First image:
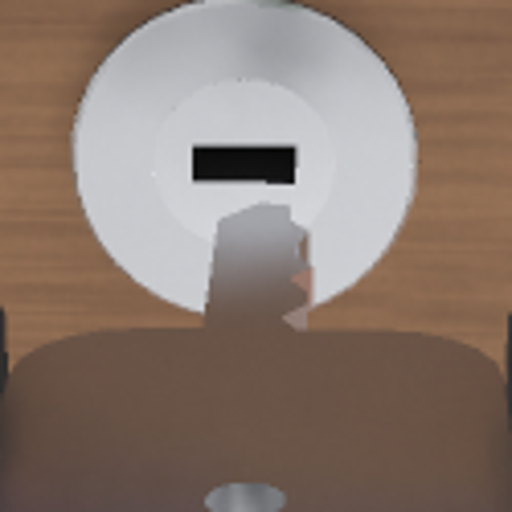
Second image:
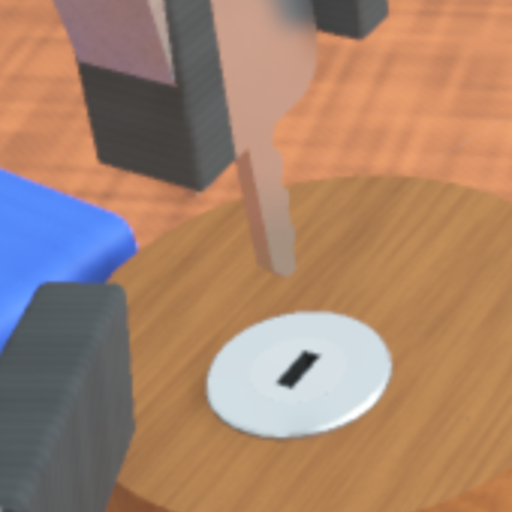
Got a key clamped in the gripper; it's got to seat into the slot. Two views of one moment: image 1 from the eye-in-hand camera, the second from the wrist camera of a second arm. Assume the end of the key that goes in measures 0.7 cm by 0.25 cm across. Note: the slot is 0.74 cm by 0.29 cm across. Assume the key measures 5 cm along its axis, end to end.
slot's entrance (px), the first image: (244, 164)
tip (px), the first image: (273, 221)
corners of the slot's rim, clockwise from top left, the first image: (192, 144), (296, 146), (295, 183), (193, 182)
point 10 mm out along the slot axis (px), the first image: (237, 217)
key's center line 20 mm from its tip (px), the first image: (262, 340)
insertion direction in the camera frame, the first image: [-0.02, -0.32, 0.95]
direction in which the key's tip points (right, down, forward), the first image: [-0.03, -0.29, 0.96]
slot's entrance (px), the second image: (298, 369)
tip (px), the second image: (284, 271)
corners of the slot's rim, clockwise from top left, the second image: (303, 350), (321, 355), (292, 389), (274, 383)
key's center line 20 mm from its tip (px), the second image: (258, 144)
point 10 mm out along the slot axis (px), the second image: (288, 312)
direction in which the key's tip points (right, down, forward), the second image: [0.09, 0.84, 0.53]
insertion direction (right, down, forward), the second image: [0.06, 0.83, 0.55]
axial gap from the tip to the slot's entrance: 15 mm
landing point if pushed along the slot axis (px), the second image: (298, 354)
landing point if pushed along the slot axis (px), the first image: (280, 143)

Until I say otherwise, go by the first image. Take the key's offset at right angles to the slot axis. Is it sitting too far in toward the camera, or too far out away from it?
Too far in toward the camera

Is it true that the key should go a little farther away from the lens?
Yes

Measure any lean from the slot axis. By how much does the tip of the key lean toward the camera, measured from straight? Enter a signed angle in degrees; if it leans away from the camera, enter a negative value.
-2.0°

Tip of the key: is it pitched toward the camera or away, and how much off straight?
Away, 2.0°

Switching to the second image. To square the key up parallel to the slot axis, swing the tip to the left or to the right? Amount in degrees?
left, 1.4°

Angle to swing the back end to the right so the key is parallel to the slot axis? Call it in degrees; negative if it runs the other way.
1.4

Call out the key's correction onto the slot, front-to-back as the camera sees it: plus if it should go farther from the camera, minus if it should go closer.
-3 mm
